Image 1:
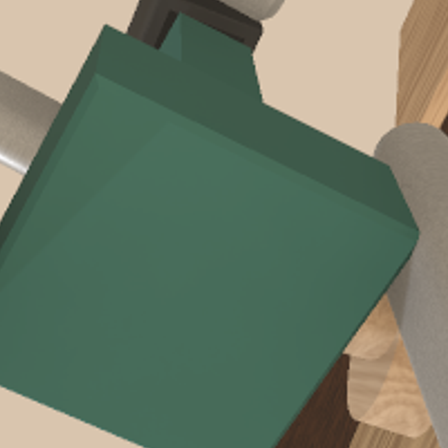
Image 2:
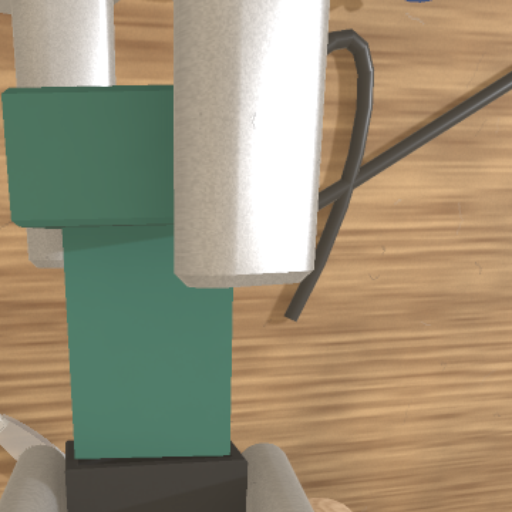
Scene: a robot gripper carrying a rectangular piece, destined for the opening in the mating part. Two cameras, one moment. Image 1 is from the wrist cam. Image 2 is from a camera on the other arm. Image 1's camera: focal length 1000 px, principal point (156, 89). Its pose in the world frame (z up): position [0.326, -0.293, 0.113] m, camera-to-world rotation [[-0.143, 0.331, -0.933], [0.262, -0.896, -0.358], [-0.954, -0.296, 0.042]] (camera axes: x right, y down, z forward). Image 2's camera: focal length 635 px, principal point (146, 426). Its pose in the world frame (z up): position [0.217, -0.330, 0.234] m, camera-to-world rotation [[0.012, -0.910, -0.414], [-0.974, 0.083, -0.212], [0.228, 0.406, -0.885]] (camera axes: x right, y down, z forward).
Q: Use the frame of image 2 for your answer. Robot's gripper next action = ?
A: Twist the rectangular piece 6° counterclockwise, as seen from its back end. Then slide it straight in.
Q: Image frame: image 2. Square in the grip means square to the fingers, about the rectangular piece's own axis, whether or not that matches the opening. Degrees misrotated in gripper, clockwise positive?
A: +27°
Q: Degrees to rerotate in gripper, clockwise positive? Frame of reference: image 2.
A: -27°
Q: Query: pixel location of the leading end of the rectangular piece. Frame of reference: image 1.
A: (173, 102)
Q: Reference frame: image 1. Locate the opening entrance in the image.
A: (173, 101)
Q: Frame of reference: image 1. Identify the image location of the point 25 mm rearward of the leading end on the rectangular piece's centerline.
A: (174, 162)
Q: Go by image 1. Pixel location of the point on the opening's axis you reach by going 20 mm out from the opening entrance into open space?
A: (173, 147)
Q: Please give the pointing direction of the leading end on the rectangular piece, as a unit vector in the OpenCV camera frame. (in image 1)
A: [0.01, -0.37, 0.93]
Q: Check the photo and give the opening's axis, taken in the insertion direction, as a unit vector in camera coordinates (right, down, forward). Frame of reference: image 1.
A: [0.01, -0.37, 0.93]
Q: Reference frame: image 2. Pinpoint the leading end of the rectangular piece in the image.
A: (151, 445)
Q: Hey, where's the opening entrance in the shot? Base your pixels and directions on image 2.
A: (151, 449)
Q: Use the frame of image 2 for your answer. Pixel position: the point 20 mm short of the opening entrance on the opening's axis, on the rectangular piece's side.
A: (150, 356)
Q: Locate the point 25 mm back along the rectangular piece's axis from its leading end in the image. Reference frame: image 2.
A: (149, 327)
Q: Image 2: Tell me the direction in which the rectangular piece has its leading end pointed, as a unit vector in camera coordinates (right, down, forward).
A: [0.02, 0.96, 0.29]
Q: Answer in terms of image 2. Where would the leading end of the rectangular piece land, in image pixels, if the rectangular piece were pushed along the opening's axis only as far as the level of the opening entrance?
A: (151, 449)
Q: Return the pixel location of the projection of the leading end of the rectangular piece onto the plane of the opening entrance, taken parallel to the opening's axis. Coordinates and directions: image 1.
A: (173, 101)
